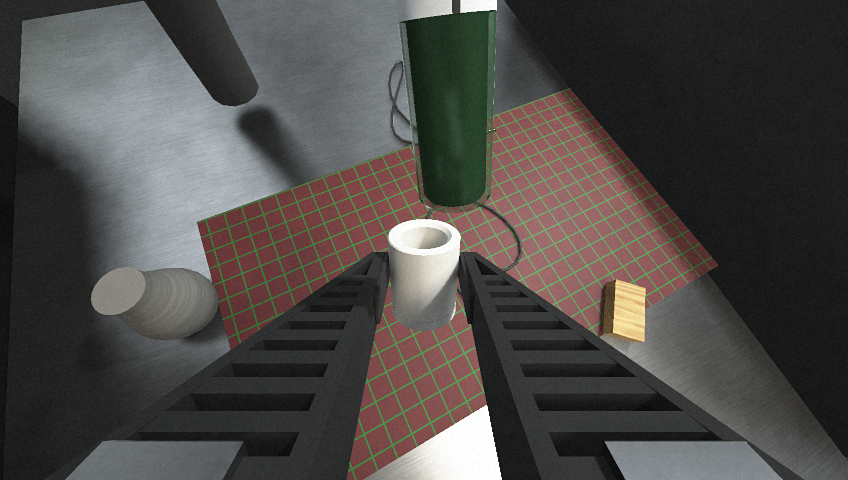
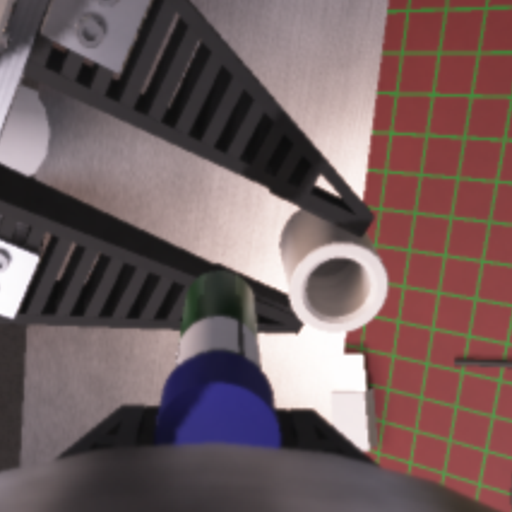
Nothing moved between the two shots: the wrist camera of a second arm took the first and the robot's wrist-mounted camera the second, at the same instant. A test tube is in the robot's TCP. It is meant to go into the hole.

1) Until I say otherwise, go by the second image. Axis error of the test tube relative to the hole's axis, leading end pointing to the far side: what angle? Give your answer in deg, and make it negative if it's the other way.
7

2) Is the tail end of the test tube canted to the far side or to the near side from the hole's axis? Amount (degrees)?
7 deg to the near side

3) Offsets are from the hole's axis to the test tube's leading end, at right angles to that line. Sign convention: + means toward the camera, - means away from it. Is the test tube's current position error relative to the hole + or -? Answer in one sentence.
The error is +.

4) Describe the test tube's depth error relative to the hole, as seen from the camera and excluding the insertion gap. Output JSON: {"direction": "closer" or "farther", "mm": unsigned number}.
{"direction": "closer", "mm": 15}
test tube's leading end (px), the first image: (454, 197)
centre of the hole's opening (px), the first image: (424, 234)
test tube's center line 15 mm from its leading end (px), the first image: (451, 119)
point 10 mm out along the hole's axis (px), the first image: (424, 206)
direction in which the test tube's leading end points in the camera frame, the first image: [0.10, 0.82, 0.56]
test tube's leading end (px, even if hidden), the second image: (219, 302)
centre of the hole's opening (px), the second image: (339, 289)
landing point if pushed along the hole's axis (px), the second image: (218, 257)
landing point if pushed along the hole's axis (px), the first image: (449, 293)

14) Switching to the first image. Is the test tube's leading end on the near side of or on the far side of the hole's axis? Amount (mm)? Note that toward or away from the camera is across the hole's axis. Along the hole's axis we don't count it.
29 mm to the near side

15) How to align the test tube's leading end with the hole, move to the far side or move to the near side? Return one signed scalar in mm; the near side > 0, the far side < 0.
-29
